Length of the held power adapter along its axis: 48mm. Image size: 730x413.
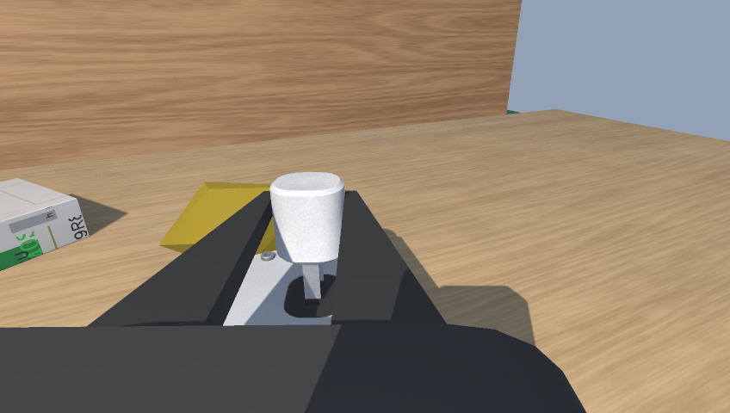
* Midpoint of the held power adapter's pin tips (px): (314, 289)
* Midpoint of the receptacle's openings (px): (315, 293)
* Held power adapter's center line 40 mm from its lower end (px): (308, 201)
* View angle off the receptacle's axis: 54°
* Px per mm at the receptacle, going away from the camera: 1.4
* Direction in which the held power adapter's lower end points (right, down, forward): [0.01, 0.92, 0.40]
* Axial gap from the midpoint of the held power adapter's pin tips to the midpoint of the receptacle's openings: 2 mm
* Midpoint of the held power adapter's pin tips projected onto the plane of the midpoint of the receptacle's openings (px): (315, 292)
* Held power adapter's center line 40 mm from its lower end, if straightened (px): (308, 201)
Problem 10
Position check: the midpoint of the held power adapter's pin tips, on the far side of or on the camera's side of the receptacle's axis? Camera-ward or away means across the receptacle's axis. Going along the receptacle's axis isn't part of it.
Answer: Far side
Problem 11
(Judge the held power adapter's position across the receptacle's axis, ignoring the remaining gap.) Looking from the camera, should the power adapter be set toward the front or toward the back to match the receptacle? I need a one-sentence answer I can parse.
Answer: It should be set toward the front.
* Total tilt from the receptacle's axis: 0°
